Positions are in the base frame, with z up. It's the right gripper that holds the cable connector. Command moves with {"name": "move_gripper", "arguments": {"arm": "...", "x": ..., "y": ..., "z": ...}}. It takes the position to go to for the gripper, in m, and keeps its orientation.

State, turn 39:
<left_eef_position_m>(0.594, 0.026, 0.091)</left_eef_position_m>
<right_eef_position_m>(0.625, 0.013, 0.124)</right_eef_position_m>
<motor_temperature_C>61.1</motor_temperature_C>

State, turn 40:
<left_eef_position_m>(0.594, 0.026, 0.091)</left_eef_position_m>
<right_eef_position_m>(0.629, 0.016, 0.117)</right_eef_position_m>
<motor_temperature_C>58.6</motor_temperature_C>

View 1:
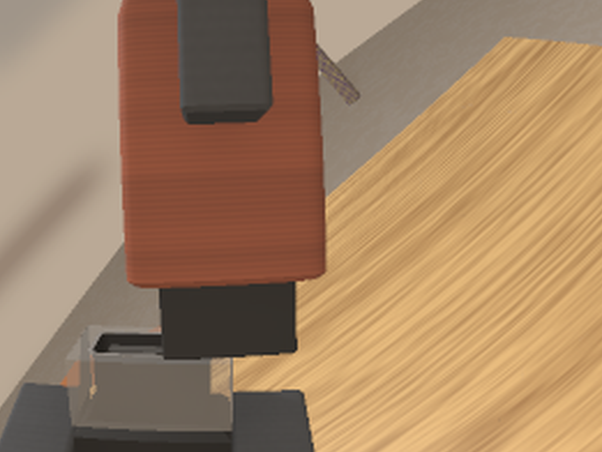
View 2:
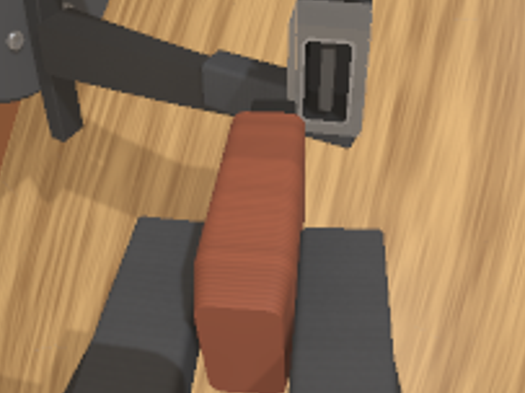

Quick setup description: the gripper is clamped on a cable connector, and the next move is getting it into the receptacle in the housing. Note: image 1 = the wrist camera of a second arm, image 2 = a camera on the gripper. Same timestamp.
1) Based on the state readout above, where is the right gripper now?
(0.629, 0.016, 0.117)
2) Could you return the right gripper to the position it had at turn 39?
{"name": "move_gripper", "arguments": {"arm": "right", "x": 0.625, "y": 0.013, "z": 0.124}}
